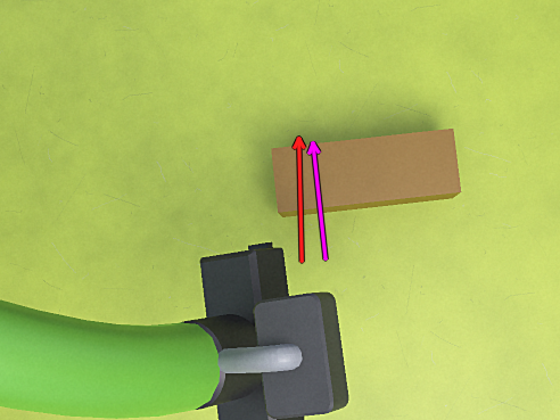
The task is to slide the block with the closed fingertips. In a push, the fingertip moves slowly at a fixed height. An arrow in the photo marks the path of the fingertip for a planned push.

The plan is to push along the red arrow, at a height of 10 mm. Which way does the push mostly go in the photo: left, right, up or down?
up

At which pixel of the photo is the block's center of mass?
(365, 174)

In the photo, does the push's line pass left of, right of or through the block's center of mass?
Left of it

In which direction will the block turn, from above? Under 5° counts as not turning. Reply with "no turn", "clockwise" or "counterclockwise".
clockwise
